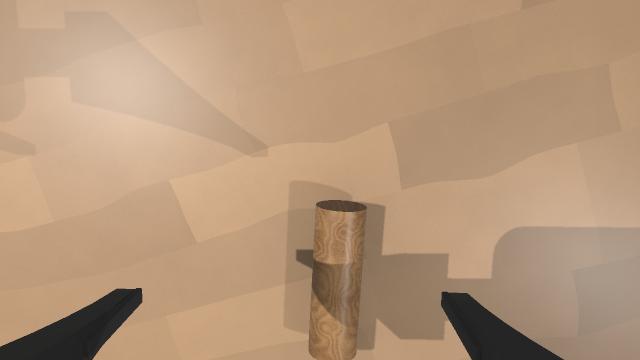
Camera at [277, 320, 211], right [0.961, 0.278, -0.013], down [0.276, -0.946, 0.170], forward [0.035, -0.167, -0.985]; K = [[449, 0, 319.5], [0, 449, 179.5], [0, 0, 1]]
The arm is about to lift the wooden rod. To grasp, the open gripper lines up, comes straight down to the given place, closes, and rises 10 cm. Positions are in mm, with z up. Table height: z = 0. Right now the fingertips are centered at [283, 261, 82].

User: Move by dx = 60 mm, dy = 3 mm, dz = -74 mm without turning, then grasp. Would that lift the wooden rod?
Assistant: No

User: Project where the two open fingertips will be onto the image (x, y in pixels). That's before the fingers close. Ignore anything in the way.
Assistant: [330, 257] and [523, 259]

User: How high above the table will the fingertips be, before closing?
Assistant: 8 mm
